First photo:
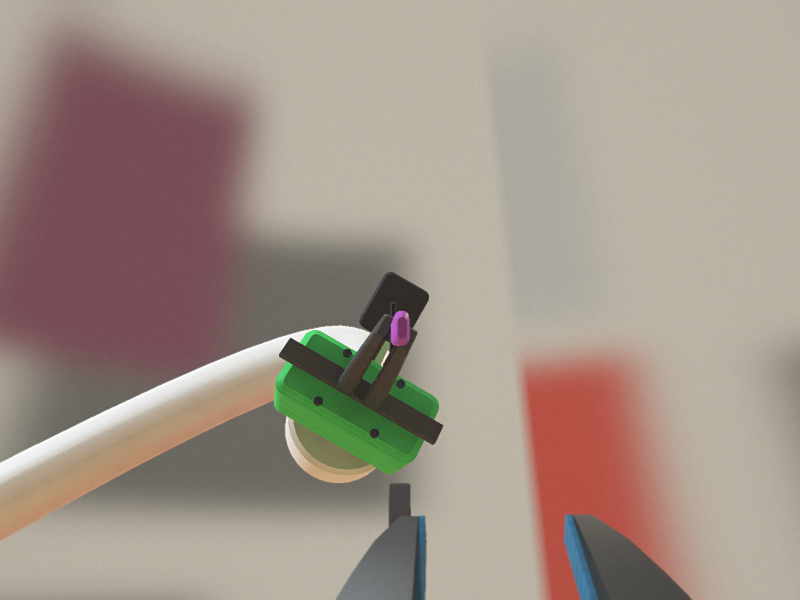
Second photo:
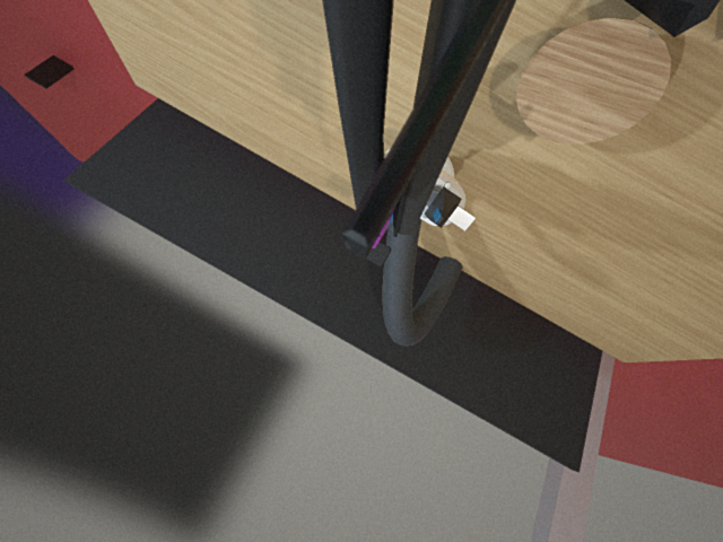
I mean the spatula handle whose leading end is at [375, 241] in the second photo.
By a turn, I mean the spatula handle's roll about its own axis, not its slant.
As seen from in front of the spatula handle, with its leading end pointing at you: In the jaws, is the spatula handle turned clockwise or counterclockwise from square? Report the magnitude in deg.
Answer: Counterclockwise, 30°
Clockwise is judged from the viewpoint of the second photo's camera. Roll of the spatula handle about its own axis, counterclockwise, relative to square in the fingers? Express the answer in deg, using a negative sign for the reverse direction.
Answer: -30
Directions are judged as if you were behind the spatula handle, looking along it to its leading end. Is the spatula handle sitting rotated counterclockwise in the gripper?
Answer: No
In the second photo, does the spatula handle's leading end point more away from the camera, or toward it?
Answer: Away
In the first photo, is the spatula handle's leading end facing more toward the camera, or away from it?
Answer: Toward
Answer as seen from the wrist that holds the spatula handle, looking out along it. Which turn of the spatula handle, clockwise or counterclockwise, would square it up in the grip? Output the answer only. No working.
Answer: Counterclockwise
